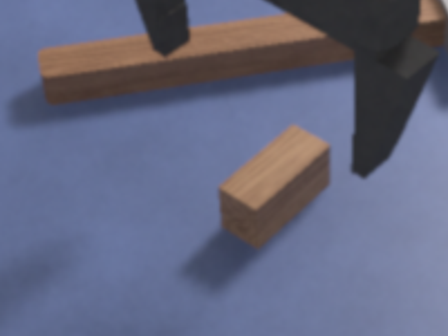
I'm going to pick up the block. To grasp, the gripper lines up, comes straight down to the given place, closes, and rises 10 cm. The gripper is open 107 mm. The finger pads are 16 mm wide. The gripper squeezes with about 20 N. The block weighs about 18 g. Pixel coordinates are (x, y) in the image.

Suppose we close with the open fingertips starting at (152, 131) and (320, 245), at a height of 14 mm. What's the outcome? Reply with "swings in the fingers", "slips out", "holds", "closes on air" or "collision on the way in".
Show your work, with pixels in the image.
Way in: clear.
The fingers overlap it by 12 mm from their tips.
Width at the pads: 25 mm
Once gripped, the pads press on it head-on.
Weight: about 18 g
Center of mass: (276, 185), 14 mm horizontally from the middle of where it's gripped
The pads can hold that.
Answer: holds
